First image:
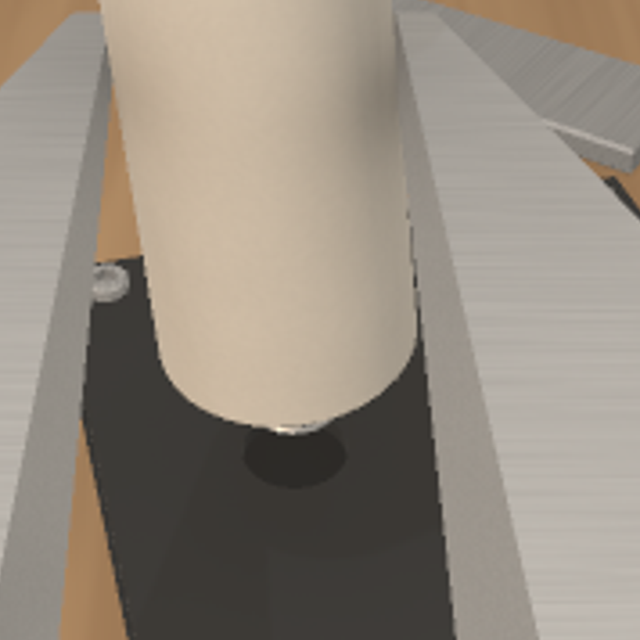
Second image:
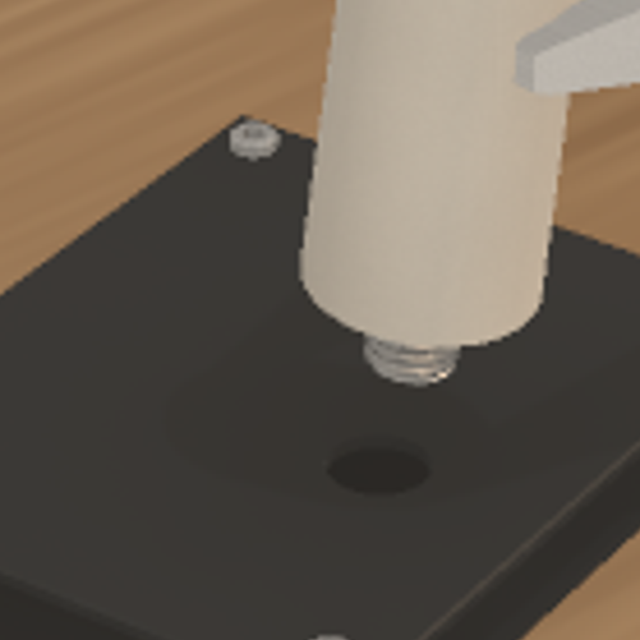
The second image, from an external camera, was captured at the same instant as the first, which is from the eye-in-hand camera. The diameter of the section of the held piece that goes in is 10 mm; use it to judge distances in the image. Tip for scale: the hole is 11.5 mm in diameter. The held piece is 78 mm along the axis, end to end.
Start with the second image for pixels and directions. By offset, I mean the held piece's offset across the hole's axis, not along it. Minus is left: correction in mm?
-3.1 mm

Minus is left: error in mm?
3.1 mm

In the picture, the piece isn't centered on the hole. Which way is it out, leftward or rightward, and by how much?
Rightward, 3.1 mm

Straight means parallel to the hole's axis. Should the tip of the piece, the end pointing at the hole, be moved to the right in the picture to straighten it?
Yes

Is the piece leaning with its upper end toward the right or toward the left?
Its upper end is leaning toward the right.

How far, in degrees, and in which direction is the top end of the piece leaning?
6° to the right

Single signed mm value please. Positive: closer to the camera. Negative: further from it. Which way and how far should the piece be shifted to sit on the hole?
3.3
